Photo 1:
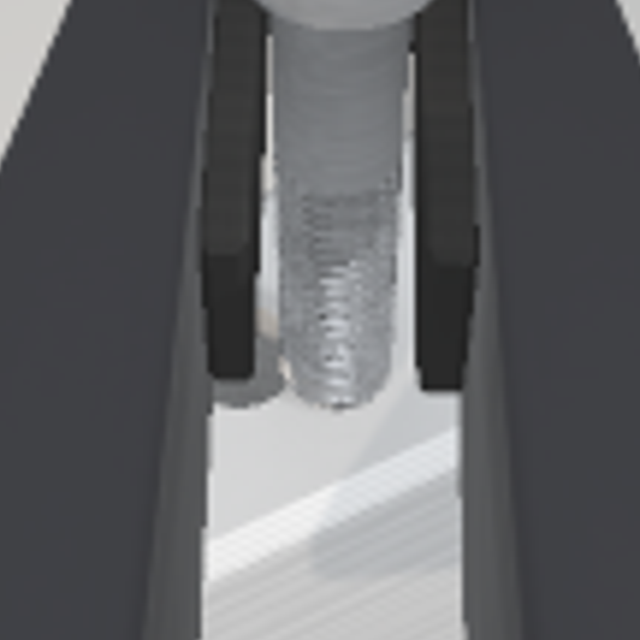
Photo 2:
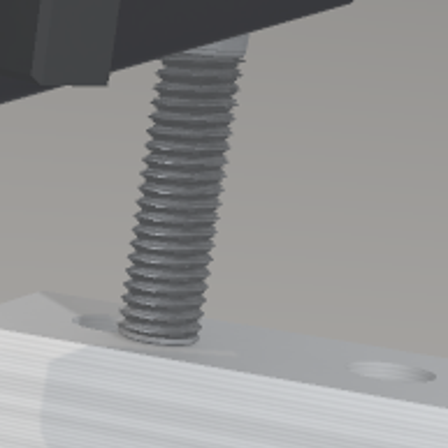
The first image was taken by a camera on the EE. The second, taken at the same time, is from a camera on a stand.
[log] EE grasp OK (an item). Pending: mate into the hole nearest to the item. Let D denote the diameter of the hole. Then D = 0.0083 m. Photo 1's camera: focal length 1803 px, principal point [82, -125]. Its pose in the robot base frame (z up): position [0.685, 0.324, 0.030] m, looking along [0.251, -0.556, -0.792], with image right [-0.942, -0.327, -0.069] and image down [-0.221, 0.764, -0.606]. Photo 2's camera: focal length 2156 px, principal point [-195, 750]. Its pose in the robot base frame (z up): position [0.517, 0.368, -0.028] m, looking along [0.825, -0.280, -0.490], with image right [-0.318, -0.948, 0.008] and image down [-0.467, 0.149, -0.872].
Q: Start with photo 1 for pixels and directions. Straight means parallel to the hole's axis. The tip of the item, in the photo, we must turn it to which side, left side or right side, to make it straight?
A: right
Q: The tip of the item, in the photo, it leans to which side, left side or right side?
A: left
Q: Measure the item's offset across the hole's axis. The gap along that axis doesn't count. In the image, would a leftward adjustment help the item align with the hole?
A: Yes
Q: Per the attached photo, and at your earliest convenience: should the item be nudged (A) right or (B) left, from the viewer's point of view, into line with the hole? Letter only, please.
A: B
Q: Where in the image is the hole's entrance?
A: [239, 354]
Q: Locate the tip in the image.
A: [335, 361]
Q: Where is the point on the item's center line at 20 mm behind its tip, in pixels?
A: [337, 201]
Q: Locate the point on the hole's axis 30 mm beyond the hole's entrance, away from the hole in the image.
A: [209, 99]
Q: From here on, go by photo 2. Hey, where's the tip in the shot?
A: [157, 336]
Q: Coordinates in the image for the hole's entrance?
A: [114, 324]
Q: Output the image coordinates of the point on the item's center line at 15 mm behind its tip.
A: [182, 175]
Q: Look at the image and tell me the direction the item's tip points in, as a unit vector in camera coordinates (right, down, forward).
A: [-0.09, 0.91, 0.41]
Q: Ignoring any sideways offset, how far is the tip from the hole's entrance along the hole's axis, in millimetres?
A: 0 mm
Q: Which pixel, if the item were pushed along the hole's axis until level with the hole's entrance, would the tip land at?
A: [157, 339]
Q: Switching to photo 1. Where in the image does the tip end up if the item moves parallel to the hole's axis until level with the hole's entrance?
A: [335, 363]
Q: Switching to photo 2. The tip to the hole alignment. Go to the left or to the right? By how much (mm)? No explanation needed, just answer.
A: 4 mm left
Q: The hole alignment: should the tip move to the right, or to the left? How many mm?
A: 4 mm left
